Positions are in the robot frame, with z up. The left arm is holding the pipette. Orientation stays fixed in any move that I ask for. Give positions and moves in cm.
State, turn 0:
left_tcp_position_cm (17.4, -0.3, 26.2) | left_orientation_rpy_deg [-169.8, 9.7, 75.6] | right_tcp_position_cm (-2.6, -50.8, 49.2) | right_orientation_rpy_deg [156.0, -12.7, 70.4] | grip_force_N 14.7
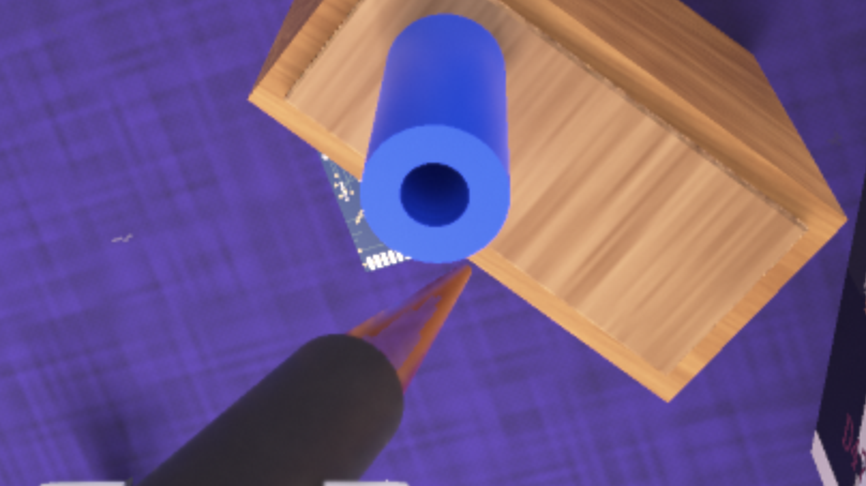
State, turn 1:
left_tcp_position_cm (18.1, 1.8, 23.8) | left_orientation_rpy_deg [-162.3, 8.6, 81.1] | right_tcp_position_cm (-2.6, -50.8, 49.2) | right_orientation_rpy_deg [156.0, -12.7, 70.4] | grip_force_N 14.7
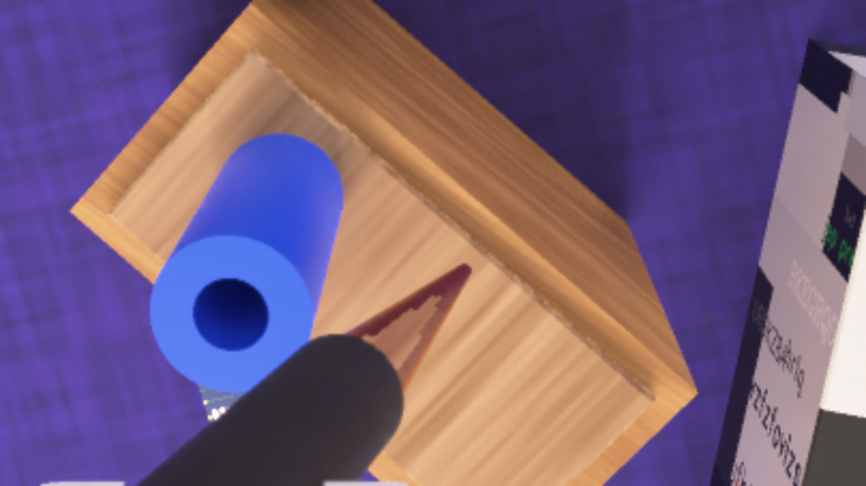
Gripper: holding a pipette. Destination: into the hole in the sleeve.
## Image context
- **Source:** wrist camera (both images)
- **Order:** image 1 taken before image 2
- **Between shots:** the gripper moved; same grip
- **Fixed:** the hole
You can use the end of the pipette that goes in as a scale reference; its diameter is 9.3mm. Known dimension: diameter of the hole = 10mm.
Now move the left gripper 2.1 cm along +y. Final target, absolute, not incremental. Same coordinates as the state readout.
(18.1, 3.9, 23.8)
